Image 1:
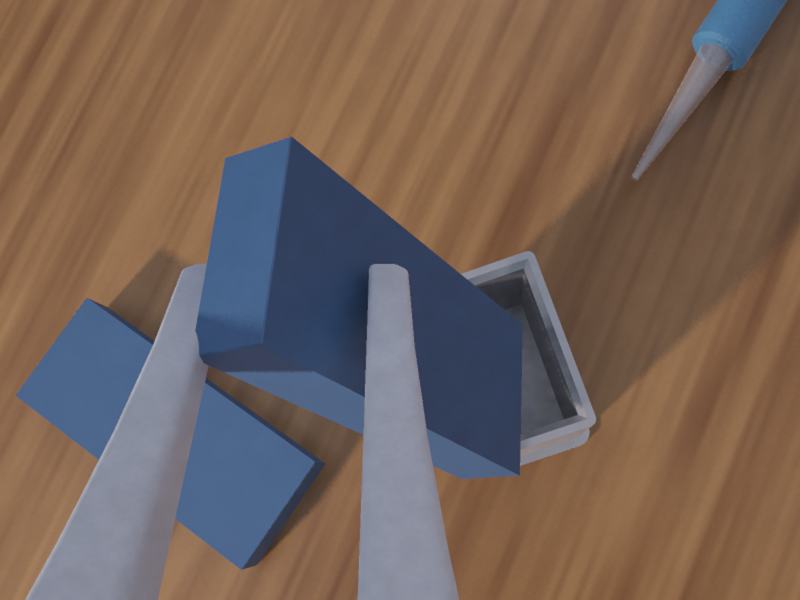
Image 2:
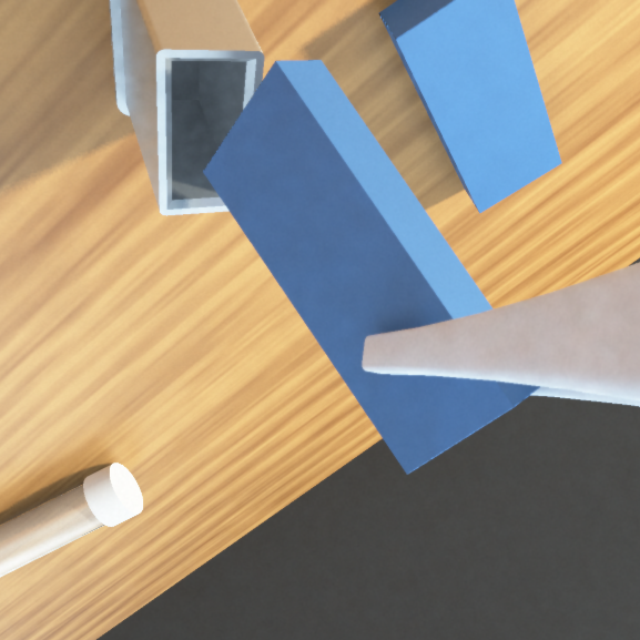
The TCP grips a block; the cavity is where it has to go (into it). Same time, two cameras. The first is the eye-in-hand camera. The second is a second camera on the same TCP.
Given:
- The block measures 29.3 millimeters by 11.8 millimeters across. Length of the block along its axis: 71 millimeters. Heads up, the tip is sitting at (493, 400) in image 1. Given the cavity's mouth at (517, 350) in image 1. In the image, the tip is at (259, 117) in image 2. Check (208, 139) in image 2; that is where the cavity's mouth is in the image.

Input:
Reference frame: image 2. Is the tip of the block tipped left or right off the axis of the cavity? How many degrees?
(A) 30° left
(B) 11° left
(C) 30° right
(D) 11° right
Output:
B
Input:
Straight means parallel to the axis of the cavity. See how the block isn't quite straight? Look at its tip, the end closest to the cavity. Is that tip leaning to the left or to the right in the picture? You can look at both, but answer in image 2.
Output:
Left
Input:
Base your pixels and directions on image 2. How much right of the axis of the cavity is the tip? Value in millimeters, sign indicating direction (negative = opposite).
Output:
+11
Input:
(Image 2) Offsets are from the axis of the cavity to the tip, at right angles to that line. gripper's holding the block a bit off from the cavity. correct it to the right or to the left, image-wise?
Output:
to the left
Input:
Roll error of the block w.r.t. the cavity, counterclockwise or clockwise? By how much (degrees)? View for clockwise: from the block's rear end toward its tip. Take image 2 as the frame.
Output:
Clockwise, 18°
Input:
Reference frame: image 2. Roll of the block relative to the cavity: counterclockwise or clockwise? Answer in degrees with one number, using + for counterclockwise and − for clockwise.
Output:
-18
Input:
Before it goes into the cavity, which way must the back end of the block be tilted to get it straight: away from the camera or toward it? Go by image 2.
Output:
The back end must be tilted 26° toward the camera.
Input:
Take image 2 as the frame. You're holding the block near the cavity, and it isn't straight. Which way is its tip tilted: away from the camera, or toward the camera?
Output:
toward
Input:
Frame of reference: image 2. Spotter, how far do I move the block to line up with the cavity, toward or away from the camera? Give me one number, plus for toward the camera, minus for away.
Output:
-5 mm
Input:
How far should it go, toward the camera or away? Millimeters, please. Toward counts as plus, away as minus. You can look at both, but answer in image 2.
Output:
-5 mm
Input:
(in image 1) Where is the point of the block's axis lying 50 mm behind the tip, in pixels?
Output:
(338, 304)
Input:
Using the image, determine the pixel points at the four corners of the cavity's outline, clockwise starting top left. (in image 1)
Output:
(459, 289), (523, 266), (578, 414), (511, 436)
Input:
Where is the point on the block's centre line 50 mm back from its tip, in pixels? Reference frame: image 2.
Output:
(408, 335)
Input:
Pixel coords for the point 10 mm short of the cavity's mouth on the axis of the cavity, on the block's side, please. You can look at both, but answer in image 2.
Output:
(221, 171)
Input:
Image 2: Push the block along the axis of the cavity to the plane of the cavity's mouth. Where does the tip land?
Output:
(251, 100)
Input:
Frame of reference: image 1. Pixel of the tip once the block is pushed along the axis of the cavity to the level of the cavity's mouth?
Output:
(493, 403)
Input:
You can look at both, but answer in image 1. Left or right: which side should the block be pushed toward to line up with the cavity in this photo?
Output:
right
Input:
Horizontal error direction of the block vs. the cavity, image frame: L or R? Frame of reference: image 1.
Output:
L
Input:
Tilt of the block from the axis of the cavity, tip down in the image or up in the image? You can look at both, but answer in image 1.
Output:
Down
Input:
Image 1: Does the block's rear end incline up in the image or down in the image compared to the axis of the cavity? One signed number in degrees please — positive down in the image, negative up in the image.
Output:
-12
